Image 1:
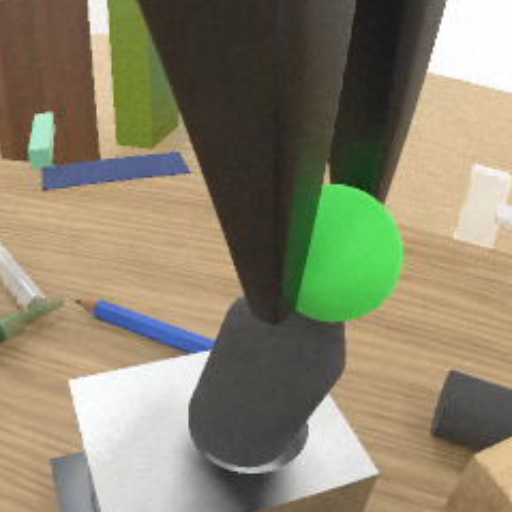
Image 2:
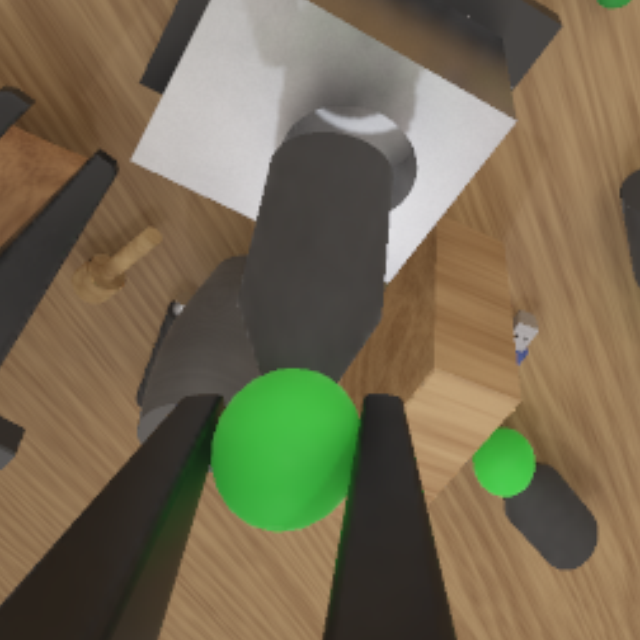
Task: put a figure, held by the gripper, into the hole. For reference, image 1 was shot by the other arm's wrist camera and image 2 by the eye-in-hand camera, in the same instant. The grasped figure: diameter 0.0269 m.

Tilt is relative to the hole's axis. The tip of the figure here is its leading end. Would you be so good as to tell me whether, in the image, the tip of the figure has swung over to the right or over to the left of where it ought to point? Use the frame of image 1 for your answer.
It has swung 13.9° over to the left.

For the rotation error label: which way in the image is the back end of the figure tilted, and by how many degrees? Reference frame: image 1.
Right, 13.9°

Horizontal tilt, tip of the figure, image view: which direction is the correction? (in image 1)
Right

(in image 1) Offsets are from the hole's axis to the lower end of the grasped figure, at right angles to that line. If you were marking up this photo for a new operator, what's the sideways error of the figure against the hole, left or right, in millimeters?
Left, 2.4 mm

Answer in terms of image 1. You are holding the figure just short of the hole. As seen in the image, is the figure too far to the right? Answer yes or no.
No

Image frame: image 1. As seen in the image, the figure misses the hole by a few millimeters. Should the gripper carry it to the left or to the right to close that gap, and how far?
To the right, 2.4 mm

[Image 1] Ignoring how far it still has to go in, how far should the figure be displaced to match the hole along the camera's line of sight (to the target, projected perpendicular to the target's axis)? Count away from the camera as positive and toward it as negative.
+2.1 mm

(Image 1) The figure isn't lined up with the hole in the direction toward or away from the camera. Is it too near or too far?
Too near

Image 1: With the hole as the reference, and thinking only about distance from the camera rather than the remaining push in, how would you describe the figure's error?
Closer to the camera than the target

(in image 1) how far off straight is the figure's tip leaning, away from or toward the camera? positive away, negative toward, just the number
+9.2°

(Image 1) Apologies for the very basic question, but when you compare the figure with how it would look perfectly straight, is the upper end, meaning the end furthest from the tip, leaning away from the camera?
No
